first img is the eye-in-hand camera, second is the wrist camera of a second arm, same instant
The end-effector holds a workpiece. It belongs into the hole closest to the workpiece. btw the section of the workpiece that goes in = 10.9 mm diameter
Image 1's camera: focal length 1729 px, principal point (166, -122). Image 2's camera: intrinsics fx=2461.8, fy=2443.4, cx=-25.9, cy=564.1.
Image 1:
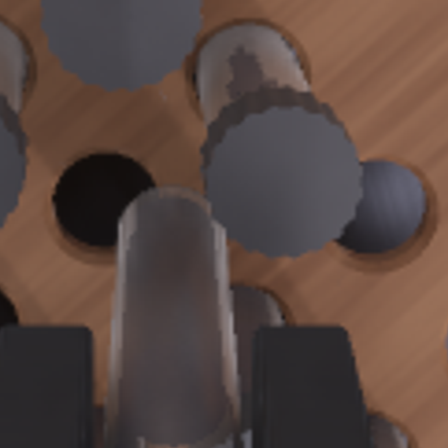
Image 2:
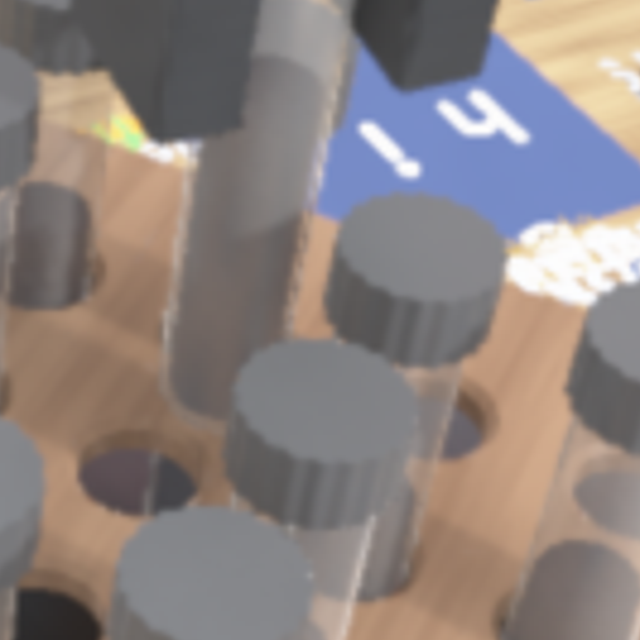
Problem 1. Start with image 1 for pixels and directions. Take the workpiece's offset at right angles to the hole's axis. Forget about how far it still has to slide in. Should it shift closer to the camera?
Yes
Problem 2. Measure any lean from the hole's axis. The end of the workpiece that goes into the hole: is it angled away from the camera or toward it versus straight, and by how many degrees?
Toward the camera, 2.7°
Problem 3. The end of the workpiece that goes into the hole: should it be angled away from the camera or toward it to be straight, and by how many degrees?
Away from the camera, 2.7°
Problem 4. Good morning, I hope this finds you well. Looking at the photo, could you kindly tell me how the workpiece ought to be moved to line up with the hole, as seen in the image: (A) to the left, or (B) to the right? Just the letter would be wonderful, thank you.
A
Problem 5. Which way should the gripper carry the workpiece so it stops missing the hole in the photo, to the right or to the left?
It should carry it to the left.
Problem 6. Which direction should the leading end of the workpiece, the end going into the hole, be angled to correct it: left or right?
left
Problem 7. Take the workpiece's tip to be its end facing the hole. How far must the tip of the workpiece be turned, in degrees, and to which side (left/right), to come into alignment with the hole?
2.6 degrees, left
